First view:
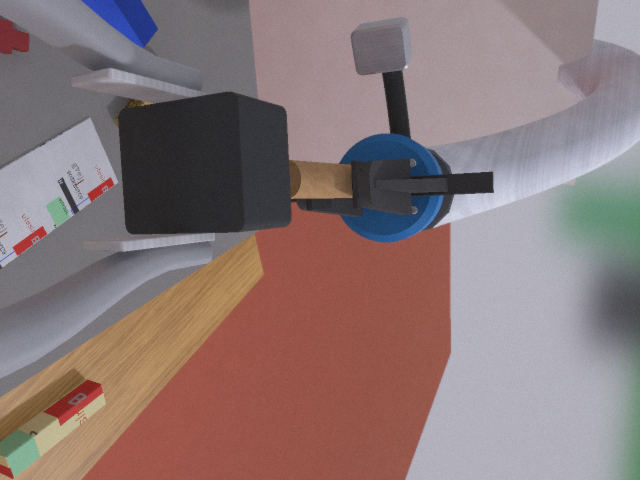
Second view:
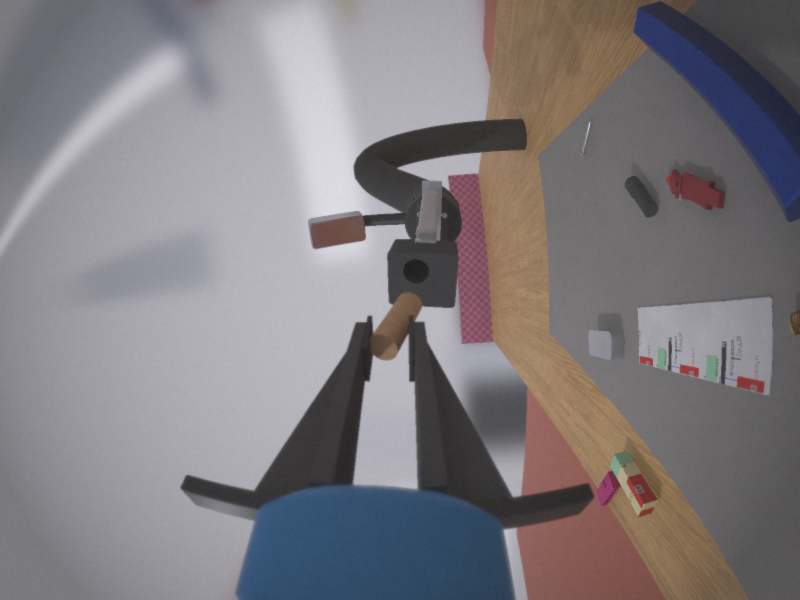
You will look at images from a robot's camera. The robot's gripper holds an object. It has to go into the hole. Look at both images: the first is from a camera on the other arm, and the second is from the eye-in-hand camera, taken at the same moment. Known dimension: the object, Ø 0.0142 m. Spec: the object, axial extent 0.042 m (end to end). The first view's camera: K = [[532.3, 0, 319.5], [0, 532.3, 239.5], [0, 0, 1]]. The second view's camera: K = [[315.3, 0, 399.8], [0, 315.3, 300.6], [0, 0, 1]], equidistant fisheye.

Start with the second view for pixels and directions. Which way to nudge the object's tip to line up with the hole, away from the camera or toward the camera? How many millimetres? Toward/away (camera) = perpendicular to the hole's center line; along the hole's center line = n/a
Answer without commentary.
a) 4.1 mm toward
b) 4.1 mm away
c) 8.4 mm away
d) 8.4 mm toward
d

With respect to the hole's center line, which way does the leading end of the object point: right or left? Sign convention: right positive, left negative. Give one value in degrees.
10

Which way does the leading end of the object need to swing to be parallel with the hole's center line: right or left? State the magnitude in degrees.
10° left

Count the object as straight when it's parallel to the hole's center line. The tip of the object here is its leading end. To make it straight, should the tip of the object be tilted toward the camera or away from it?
The tip should be tilted 3° away from the camera.

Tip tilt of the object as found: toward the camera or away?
As found, the tip is tilted 3° toward the camera.
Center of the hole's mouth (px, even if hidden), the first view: (240, 151)
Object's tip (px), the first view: (286, 179)
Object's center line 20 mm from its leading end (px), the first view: (318, 180)
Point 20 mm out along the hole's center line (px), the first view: (273, 155)
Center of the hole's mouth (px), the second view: (416, 271)
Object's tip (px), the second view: (409, 304)
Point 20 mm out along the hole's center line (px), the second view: (412, 285)
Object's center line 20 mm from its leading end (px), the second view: (398, 322)
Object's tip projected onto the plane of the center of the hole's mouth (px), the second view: (414, 283)
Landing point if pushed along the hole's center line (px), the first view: (244, 177)
